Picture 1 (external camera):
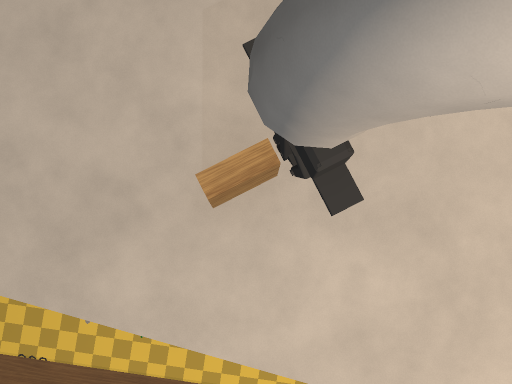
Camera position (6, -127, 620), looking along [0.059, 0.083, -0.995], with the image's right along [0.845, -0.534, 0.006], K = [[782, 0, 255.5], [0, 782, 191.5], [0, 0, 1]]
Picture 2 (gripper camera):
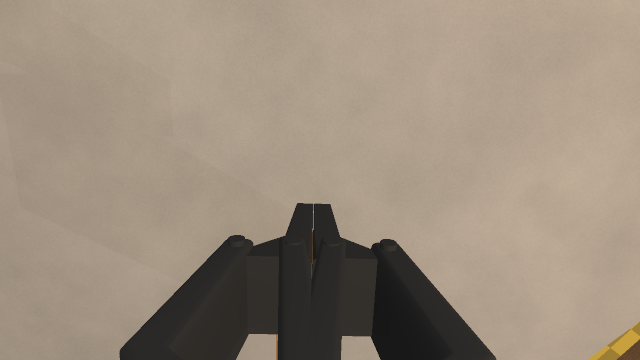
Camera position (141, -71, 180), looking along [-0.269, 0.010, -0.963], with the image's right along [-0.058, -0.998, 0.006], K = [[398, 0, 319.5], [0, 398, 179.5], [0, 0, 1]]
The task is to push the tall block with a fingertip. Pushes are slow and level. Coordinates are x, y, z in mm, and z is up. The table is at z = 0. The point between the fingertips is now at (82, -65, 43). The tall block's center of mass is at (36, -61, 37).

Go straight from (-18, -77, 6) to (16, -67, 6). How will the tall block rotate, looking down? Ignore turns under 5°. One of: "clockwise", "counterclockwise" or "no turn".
no turn
